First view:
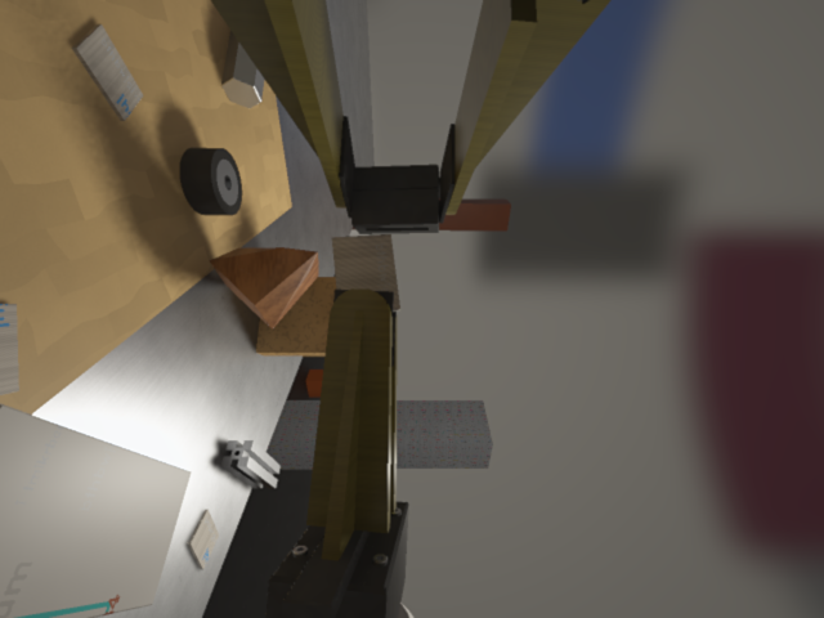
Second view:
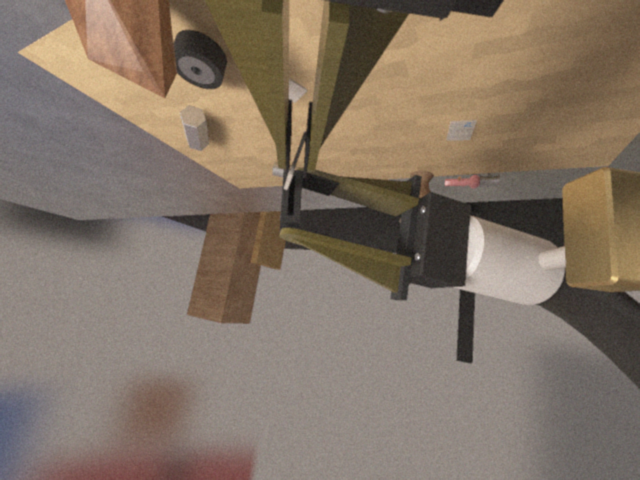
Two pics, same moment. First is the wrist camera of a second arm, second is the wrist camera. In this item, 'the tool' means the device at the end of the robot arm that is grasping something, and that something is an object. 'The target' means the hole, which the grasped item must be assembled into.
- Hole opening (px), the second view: [291, 195]
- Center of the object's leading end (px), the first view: [361, 236]
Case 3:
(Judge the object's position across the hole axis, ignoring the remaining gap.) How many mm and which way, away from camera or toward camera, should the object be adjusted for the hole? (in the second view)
14.4 mm toward the camera.
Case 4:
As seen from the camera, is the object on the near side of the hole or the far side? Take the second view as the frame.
far
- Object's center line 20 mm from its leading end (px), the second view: [295, 160]
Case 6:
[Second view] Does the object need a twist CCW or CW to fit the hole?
It needs a 15° twist CCW.
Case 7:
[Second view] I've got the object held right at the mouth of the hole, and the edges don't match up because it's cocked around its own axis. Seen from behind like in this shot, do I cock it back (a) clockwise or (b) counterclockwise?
b
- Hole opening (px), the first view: [396, 229]
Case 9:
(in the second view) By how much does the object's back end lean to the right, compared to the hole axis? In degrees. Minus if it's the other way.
5
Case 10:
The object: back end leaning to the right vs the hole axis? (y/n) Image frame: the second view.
Yes
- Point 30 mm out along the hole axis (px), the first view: [395, 303]
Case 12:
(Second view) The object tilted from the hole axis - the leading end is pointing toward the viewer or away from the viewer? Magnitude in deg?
8° away
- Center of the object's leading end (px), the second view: [291, 171]
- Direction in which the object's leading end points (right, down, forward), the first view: [-0.13, -0.98, 0.17]
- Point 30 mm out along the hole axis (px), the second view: [293, 174]
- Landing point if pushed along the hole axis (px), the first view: [361, 230]
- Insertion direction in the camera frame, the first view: [0.01, -1.00, 0.08]
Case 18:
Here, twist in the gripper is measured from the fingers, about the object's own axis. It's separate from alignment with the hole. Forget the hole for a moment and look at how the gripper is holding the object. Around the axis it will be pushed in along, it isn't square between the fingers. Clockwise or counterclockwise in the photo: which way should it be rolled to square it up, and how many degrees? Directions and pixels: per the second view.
counterclockwise, 16 degrees
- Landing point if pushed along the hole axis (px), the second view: [291, 172]
